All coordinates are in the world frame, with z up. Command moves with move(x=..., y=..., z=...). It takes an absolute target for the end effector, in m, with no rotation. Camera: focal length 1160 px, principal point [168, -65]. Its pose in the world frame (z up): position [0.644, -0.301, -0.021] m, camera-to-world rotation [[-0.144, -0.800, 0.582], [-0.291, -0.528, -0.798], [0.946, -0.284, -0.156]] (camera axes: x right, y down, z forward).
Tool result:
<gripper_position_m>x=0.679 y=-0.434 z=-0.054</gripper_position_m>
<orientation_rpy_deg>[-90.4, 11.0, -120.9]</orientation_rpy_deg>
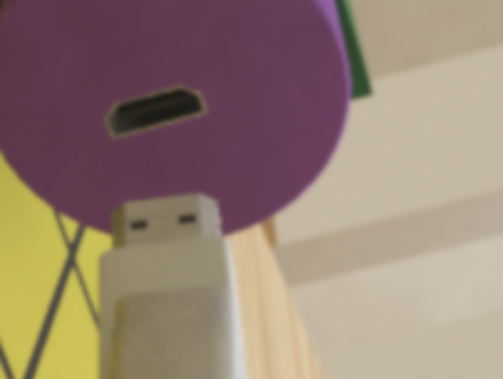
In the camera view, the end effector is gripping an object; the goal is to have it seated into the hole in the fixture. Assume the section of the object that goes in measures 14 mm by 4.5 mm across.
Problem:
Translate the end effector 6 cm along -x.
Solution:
move(x=0.619, y=-0.434, z=-0.054)
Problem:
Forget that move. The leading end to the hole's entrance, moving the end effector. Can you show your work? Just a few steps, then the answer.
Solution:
Now at x=0.679 y=-0.434 z=-0.054
Move by x=0.022 y=-0.014 z=-0.003
x: 0.679 + 0.022 = 0.701
y: -0.434 - 0.014 = -0.448
z: -0.054 - 0.003 = -0.057
So: move(x=0.701, y=-0.448, z=-0.057)
